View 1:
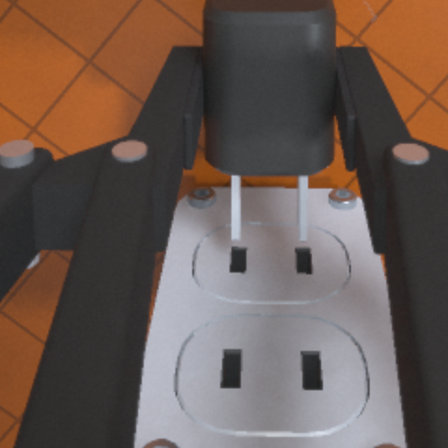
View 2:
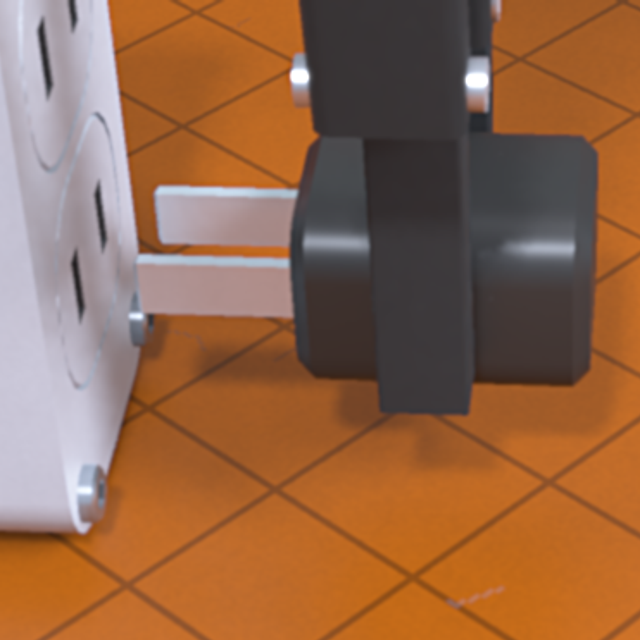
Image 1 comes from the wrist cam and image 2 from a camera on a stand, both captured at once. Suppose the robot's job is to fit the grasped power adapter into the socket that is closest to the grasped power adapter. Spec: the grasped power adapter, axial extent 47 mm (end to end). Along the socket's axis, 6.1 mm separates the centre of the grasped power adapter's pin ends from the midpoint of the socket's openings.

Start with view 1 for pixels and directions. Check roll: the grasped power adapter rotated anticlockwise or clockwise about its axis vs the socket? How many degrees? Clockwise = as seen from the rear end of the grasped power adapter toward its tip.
0 degrees

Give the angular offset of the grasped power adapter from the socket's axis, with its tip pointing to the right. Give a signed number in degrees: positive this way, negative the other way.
0

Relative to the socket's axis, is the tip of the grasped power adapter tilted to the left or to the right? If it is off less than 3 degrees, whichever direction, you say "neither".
neither
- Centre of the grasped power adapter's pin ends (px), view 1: (269,231)
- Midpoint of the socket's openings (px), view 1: (271,260)
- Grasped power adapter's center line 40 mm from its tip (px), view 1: (269,33)
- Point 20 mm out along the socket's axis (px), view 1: (271,164)
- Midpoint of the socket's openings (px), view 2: (89,250)
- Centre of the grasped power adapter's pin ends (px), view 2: (147,248)
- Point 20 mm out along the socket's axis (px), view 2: (278,256)
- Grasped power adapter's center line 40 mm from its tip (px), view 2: (527,259)
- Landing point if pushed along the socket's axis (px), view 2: (90,247)
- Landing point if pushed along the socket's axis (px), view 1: (269,260)
